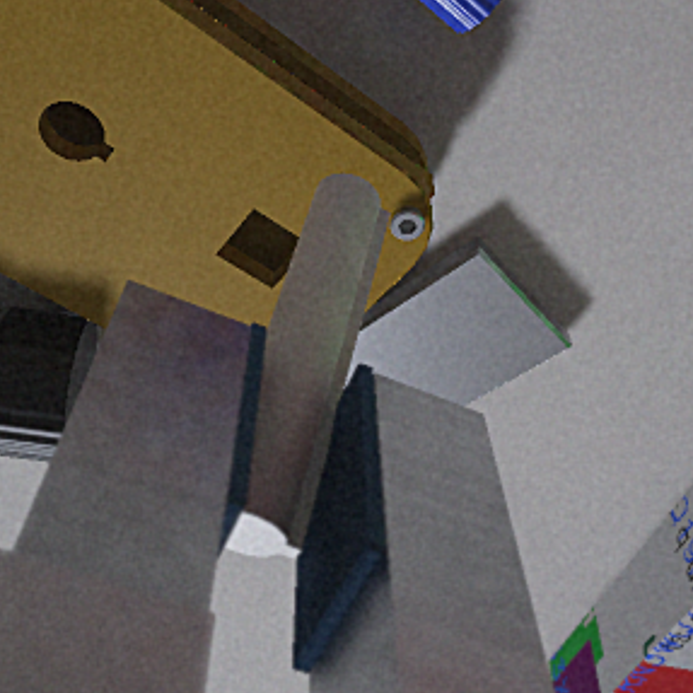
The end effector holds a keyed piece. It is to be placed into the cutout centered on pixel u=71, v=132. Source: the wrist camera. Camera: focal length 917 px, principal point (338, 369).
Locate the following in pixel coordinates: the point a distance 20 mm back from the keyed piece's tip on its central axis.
(307, 330)
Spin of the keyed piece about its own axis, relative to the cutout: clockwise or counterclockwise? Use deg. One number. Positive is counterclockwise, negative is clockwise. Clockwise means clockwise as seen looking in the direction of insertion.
14
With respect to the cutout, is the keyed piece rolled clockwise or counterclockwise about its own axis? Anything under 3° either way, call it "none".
Counterclockwise
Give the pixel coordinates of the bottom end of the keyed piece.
(347, 199)
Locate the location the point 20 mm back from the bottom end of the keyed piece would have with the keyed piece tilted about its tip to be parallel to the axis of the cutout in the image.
(344, 310)
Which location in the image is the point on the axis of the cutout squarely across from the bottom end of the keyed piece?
(48, 181)
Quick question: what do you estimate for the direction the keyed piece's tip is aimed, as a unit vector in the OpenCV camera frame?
[0.21, -0.77, 0.60]
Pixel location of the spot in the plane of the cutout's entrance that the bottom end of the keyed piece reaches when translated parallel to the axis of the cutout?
(349, 149)
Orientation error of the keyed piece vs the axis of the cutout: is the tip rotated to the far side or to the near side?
Near side
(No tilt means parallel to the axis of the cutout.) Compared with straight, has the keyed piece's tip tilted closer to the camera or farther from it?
Closer to the camera.
